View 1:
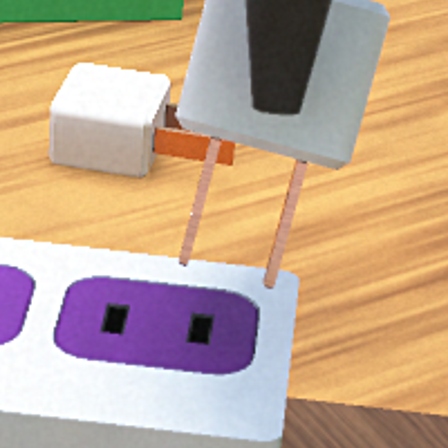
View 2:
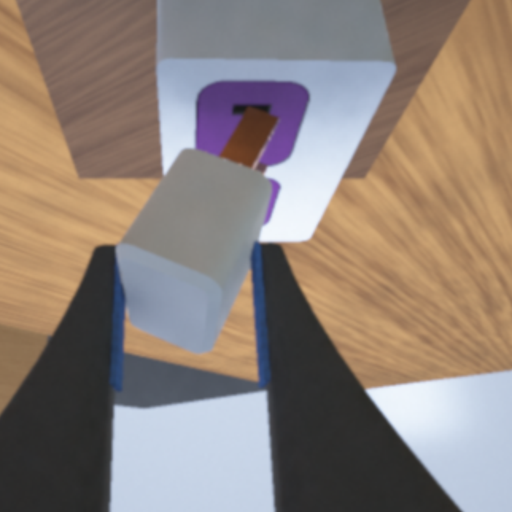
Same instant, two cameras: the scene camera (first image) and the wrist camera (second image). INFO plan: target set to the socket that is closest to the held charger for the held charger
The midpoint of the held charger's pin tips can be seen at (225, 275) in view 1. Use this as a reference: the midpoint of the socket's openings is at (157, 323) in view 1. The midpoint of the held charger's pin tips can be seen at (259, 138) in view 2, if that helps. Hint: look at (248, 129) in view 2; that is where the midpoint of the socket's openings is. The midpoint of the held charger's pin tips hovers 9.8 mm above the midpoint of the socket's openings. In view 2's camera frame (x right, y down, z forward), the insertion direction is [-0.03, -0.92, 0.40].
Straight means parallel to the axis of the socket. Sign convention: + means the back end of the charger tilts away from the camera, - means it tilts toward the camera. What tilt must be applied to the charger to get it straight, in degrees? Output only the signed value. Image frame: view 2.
+14
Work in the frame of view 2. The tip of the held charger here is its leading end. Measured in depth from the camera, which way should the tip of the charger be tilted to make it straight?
Toward the camera
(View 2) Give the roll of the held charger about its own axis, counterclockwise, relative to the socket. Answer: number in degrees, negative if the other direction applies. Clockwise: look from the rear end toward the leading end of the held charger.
1
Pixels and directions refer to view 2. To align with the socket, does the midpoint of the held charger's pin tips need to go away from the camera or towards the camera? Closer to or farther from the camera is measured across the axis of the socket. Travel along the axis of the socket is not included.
away
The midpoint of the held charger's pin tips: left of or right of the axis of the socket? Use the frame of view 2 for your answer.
right
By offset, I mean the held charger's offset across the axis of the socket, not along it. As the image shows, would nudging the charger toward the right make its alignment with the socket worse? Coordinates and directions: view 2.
Yes
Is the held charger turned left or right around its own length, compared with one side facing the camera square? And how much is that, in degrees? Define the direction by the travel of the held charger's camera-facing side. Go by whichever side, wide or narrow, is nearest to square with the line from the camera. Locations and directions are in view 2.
left, 13 deg
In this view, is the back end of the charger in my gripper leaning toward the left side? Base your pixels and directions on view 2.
Yes
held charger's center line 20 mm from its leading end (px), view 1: (261, 140)
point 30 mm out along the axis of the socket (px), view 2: (257, 250)
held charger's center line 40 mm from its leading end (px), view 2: (171, 299)
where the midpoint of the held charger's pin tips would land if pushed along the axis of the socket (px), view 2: (255, 100)
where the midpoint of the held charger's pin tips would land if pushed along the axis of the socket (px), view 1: (219, 332)
